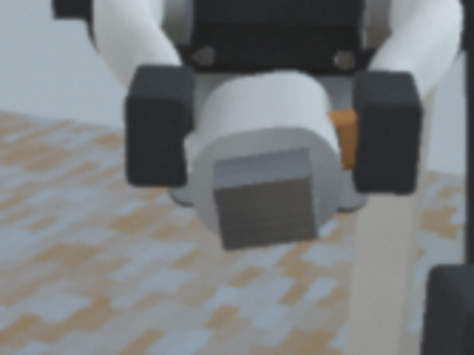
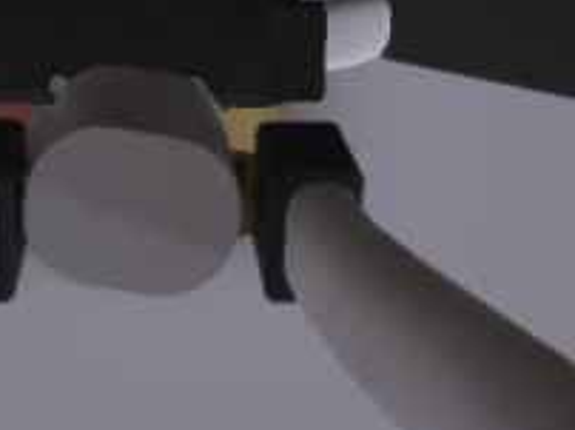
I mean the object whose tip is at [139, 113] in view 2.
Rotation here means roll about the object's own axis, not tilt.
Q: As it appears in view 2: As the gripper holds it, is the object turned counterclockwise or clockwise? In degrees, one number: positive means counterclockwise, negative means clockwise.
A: -10
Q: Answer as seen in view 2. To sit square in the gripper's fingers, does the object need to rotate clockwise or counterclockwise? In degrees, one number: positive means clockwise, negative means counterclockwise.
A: -10
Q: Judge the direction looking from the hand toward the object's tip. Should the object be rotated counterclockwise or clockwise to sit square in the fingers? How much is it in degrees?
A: counterclockwise, 10°
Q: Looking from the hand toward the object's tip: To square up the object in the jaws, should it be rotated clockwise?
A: no
